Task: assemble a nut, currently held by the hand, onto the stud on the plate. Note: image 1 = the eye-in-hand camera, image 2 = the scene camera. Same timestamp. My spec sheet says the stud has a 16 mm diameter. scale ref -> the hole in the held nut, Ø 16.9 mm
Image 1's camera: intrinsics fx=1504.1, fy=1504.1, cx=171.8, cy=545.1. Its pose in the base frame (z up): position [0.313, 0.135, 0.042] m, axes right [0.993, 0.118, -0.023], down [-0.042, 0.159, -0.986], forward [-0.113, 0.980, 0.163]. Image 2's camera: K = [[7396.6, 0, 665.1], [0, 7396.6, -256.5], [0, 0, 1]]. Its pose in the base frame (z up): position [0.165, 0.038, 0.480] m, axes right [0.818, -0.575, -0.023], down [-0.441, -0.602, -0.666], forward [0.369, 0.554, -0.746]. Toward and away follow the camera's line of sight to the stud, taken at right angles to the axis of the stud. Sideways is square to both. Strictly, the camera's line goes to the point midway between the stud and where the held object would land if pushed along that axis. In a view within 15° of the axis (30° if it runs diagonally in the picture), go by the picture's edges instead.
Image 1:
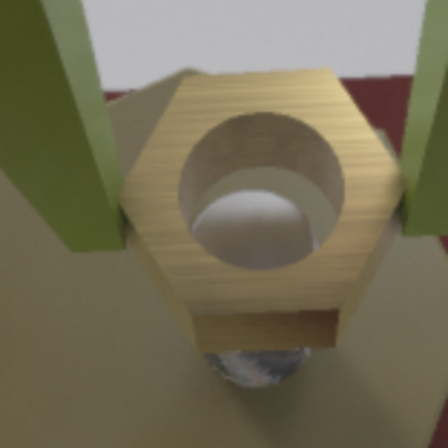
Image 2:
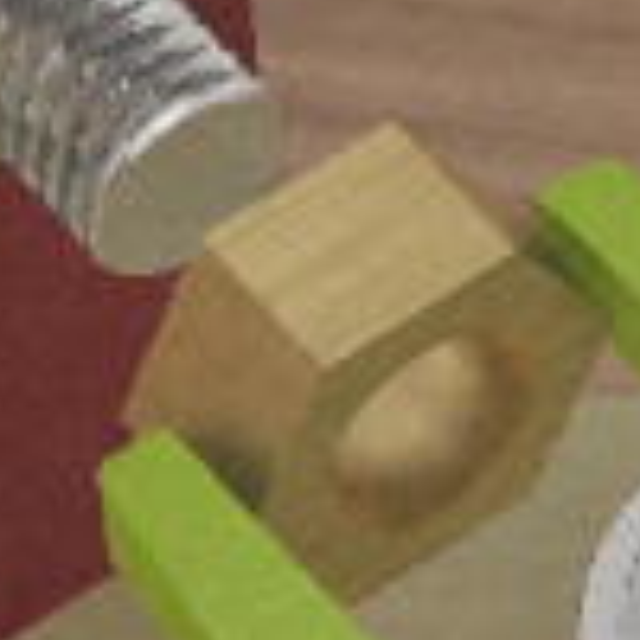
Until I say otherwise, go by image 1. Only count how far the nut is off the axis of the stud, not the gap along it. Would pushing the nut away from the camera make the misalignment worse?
No
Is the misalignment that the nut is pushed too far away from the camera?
No
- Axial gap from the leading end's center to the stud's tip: 10 mm
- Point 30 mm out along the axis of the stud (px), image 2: [469, 480]
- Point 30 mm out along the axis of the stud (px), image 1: [245, 142]
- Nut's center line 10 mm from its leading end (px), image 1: [261, 204]
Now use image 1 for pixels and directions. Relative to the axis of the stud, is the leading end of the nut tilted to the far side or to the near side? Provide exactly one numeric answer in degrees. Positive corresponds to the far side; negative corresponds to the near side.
0
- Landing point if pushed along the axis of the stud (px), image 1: [264, 271]
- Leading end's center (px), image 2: [305, 299]
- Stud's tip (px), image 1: [251, 251]
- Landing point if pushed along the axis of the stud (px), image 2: [211, 200]
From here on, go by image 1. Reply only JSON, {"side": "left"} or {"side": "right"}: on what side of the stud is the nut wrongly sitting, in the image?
{"side": "right"}
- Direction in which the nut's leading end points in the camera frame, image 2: [-0.61, -0.58, 0.54]
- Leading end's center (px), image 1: [262, 239]
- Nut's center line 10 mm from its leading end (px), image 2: [397, 397]
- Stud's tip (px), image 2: [192, 186]
